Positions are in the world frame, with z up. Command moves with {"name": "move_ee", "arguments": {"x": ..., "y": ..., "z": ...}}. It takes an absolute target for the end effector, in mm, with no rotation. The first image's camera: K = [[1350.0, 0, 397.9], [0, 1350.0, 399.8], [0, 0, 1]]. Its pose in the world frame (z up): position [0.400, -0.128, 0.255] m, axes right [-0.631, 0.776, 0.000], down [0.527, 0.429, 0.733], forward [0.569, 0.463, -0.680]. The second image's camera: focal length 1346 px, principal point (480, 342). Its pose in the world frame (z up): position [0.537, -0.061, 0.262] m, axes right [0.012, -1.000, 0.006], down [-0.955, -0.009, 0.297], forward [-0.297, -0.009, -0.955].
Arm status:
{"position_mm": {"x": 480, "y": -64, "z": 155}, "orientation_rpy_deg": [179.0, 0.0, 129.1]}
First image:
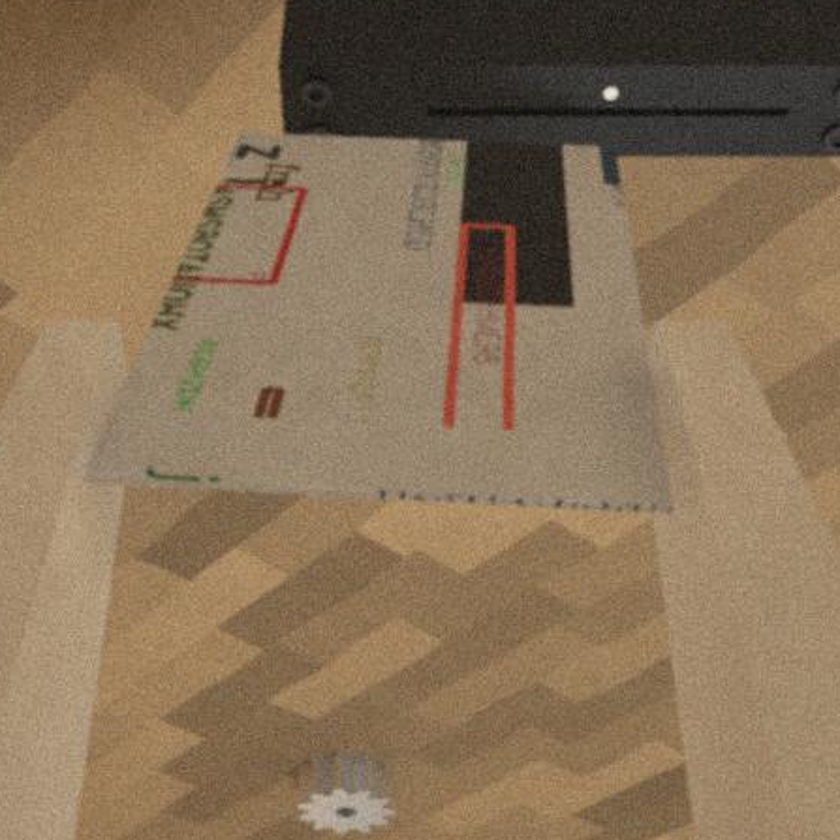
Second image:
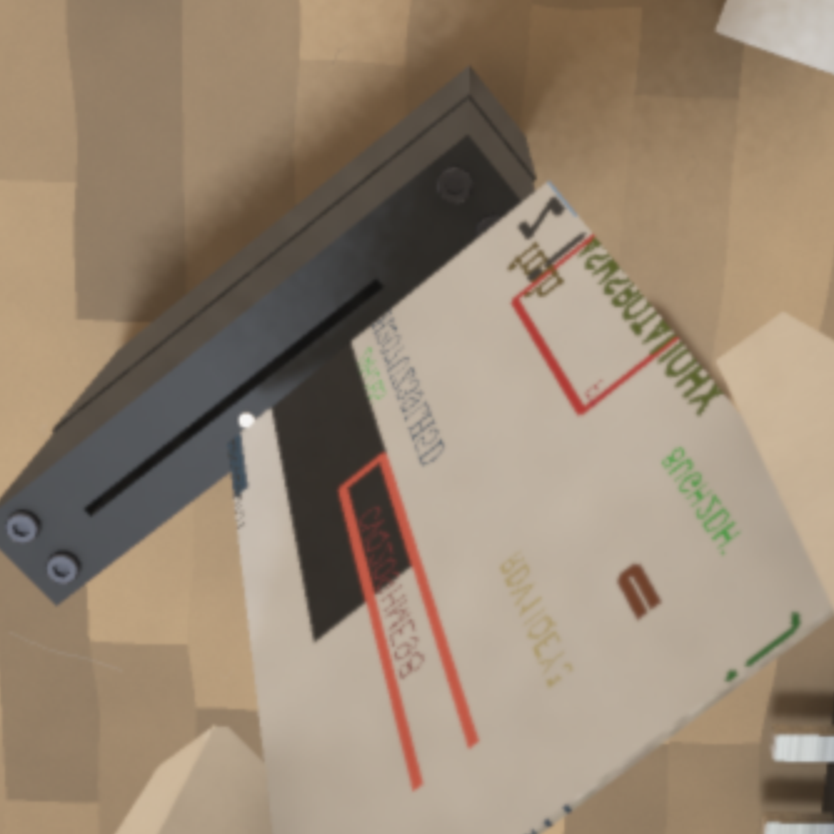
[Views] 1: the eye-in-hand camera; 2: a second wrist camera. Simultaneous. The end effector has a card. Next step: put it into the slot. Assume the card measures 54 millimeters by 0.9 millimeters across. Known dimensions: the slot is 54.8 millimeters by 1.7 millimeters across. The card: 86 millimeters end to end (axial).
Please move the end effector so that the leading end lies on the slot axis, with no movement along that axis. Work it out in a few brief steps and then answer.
Now at {"x": 480, "y": -64, "z": 155}
Move by {"x": -16, "y": 23, "z": 0}
x: 480 - 16 = 464
y: -64 + 23 = -41
z: 155 + 0 = 155
Answer: {"name": "move_ee", "arguments": {"x": 464, "y": -41, "z": 155}}

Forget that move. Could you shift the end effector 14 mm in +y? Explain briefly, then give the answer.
Now at {"x": 480, "y": -64, "z": 155}
Move by {"x": 0, "y": 14, "z": 0}
x: 480 + 0 = 480
y: -64 + 14 = -50
z: 155 + 0 = 155
Answer: {"name": "move_ee", "arguments": {"x": 480, "y": -50, "z": 155}}
